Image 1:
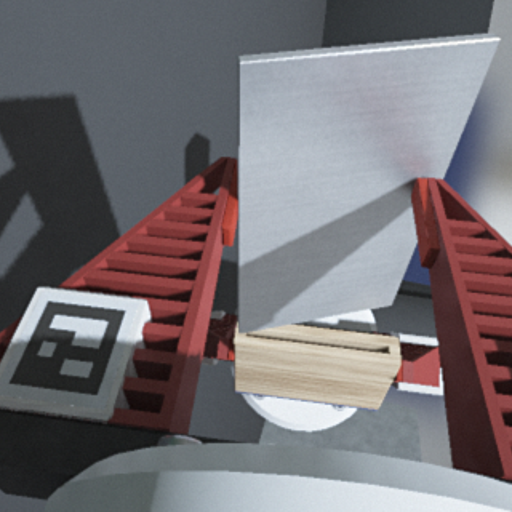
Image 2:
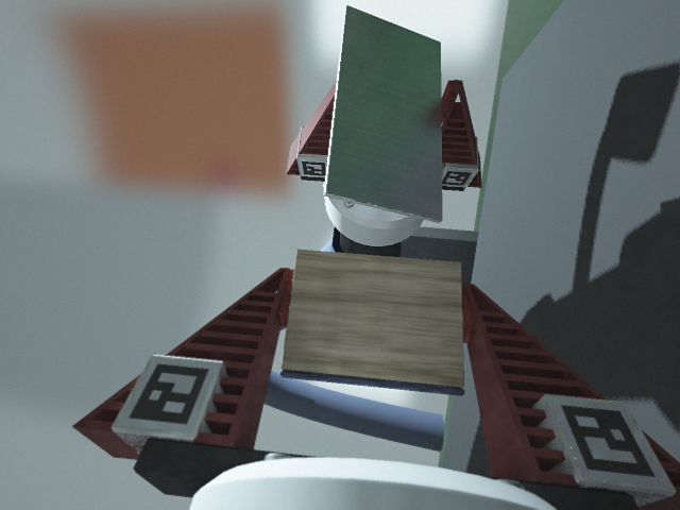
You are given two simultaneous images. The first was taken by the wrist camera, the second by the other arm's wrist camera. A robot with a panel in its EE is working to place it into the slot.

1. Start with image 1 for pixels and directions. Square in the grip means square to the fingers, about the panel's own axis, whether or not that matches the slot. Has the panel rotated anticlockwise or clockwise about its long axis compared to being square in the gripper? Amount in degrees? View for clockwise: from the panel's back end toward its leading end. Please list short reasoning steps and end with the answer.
Across its leading end, its midline runs from (238, 330) to (389, 302)
Square in the fingers, that would run from (238, 306) to (396, 325)
So it's rolled about 18° anticlockwise
Answer: anticlockwise, 18°
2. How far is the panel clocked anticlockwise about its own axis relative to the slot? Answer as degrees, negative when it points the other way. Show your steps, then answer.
Across its leading end, its midline runs from (238, 330) to (389, 302)
Matched to the slot, that would run from (238, 306) to (396, 325)
So it's rolled about 18° anticlockwise
Answer: 18
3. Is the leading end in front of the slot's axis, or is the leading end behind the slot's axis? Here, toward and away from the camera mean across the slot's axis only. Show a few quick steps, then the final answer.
Image 1: leading end at (316, 316), slot at (317, 341)
Image 2: leading end at (385, 209), slot at (376, 260)
Let g be the gap along the axis, d the offset away from image 1's camera, and s the offset to the right in image 1
s ≈ -1.8 mm
In image 1 it looks 6.3 mm out along the axis: 0.45 g + 0.89 d + 0.01 s = 6.3
In image 2 it looks 18.2 mm out along the axis: 0.95 g + 0.32 d - 0.03 s = 18.2
Solving: g = 20.1 mm, d = -3.1 mm
Answer: in front
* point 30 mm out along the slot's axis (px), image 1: (328, 290)
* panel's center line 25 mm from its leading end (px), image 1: (326, 267)
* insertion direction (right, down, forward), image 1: [-0.03, 0.74, 0.67]
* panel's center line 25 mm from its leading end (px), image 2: (388, 149)
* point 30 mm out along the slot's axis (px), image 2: (381, 180)
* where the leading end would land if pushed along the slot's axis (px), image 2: (382, 263)
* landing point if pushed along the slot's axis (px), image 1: (309, 348)
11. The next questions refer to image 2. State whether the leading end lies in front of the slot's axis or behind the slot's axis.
behind
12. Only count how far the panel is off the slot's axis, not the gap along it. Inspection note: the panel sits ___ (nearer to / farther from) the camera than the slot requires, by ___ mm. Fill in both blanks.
Farther from, 2.8 mm
